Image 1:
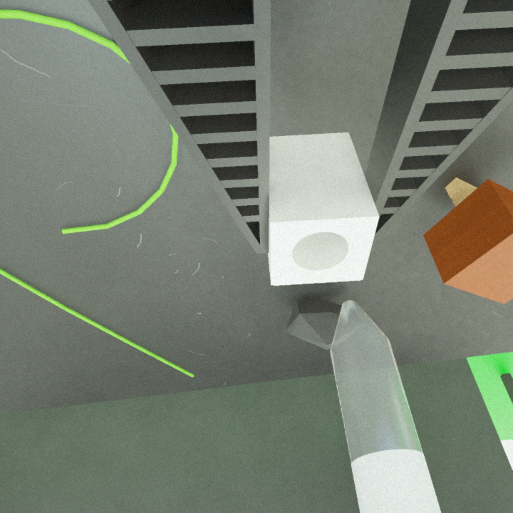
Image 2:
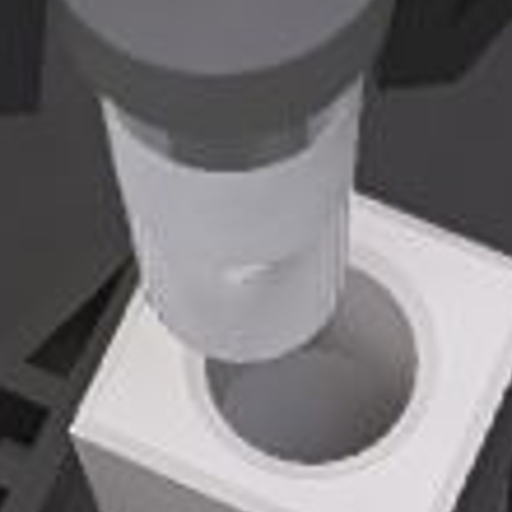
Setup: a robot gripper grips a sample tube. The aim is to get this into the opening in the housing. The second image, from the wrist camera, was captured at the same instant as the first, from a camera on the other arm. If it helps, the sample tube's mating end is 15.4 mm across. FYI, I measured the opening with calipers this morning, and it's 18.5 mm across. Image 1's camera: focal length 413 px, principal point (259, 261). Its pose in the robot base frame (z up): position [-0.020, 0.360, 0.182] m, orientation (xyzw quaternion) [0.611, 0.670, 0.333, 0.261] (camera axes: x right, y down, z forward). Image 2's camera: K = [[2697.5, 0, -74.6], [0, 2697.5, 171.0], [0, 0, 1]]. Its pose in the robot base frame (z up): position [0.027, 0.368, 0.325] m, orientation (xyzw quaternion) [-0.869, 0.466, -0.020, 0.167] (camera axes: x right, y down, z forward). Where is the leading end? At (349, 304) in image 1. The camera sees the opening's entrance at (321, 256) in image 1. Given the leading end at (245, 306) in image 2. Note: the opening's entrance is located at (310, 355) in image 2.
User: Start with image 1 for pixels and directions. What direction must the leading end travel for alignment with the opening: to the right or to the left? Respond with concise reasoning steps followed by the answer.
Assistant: Leading end at (349, 304), opening at (321, 256)
Gap along the axis ≈ 21.4 mm
Pushed straight in, it lands at (335, 248)
Its miss has a component of 15.9 px to the right
Scale that way ≈ 3.18 px/mm
Offset = 15.9 / 3.18 = 5.0 mm
Answer: left
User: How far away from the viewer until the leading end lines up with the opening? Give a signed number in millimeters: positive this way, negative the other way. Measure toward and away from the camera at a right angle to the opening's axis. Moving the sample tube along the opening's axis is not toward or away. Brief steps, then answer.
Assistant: Image 1: leading end at (349, 304), opening at (321, 256)
Image 2: leading end at (245, 306), opening at (310, 355)
Let g be the gap along the axis, d the offset away from image 1's camera, and s the offset to the right in image 1
s ≈ 5.0 mm
In image 1 it looks 14.9 mm out along the axis: 0.76 g + 0.65 d - 0.02 s = 14.9
In image 2 it looks 3.7 mm out along the axis: 0.22 g + 0.96 d + 0.14 s = 3.7
Solving: g = 21.2 mm, d = -1.7 mm
Answer: +1.7
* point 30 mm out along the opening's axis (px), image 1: (338, 337)
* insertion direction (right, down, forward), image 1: [-0.06, -0.75, 0.66]
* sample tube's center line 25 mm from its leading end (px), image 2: (239, 220)
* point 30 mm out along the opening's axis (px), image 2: (312, 266)
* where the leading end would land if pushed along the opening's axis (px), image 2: (249, 366)
